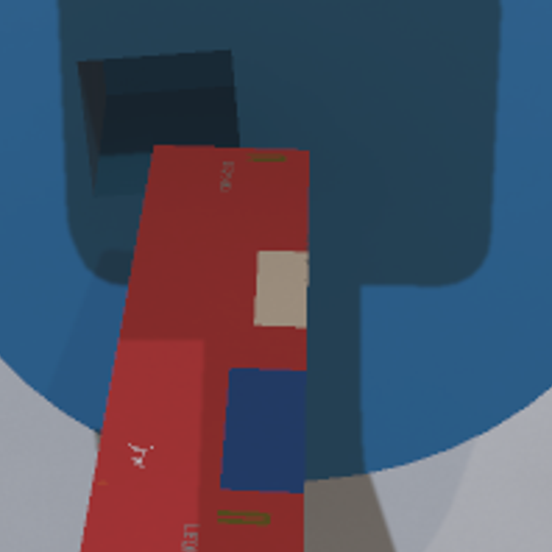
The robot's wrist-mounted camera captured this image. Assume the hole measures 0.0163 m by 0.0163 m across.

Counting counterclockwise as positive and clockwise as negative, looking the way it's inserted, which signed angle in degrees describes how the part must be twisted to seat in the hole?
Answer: 5°

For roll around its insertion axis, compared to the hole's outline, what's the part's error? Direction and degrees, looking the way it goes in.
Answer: Clockwise 5°

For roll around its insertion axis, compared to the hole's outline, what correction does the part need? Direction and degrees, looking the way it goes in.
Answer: Counterclockwise 5°

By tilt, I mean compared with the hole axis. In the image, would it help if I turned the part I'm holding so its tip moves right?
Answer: No

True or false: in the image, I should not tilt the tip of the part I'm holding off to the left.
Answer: False

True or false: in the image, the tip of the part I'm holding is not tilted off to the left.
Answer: True

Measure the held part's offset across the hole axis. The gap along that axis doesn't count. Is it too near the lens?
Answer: No

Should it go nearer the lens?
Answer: Yes

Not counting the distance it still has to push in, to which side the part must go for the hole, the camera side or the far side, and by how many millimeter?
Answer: To the camera side, 5 mm.

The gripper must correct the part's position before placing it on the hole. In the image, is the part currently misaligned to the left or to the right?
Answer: To the right

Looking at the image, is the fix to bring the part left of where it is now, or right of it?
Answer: The fix is to bring it left.
